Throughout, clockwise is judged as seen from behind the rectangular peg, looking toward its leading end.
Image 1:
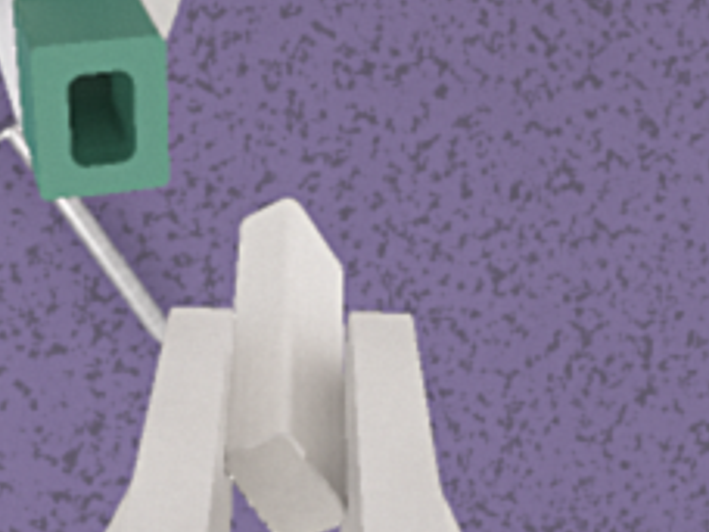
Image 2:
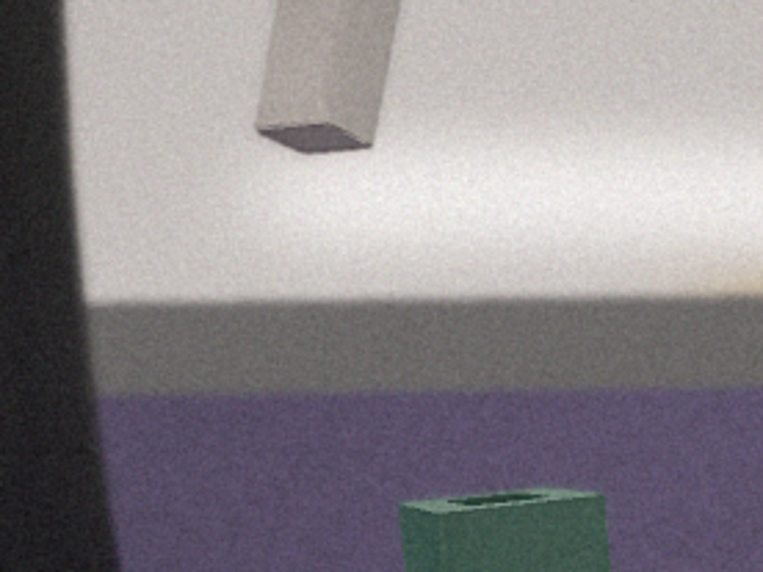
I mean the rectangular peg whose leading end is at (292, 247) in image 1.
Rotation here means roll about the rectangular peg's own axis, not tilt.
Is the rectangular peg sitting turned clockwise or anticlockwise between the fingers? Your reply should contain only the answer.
anticlockwise
